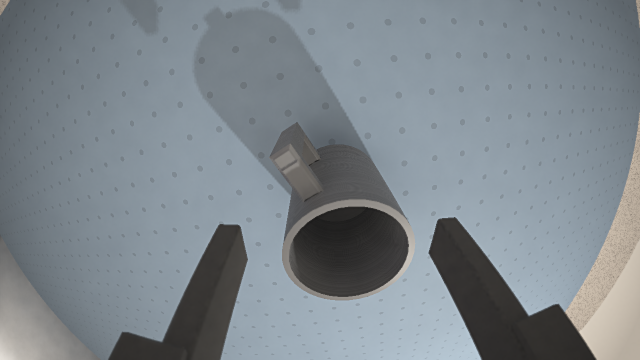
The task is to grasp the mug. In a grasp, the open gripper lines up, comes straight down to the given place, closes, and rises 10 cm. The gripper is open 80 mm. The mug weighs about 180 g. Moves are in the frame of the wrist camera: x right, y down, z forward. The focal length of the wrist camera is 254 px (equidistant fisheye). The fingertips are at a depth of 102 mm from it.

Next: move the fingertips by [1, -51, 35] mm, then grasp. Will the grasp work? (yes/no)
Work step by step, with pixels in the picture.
Open fingertips: [264, 134] and [406, 133]
Their height above the table: 44 mm
Way in: clear.
The fingers overlap it by 28 mm from their tips.
Width at the pads: 14 mm
Once gripped, the pads press on it head-on.
Weight: about 180 g
Center of mass: [336, 203], 51 mm horizontally from the middle of where it's gripped
The pads can hold that.
Answer: yes
